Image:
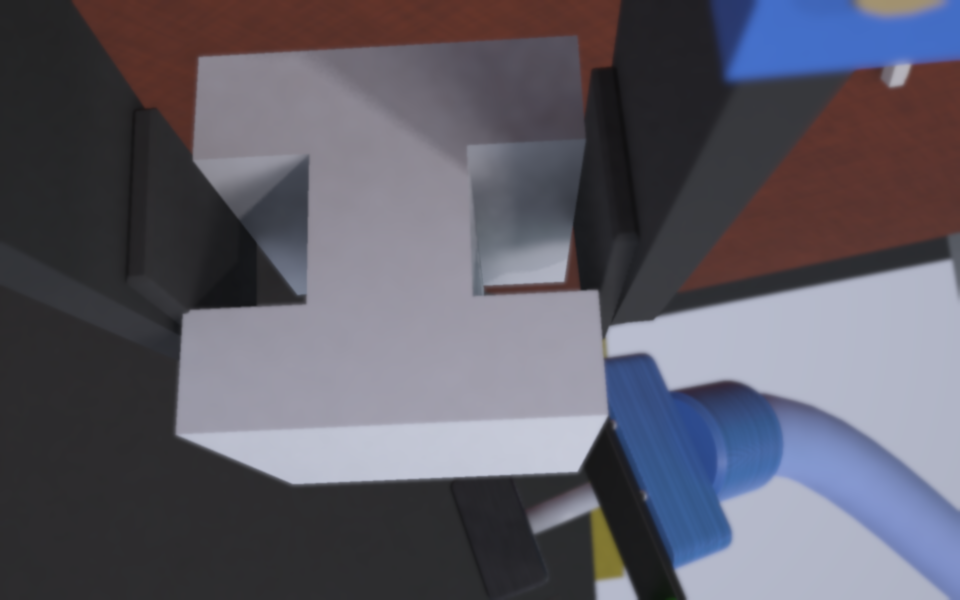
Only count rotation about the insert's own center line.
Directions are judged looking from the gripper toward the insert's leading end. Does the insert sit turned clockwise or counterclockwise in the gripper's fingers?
Clockwise
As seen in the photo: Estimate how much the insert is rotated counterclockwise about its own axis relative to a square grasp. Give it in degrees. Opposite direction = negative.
-2.2
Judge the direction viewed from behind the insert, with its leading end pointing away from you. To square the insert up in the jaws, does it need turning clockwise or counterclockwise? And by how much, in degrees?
2.2° counterclockwise
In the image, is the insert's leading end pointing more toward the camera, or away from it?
Away
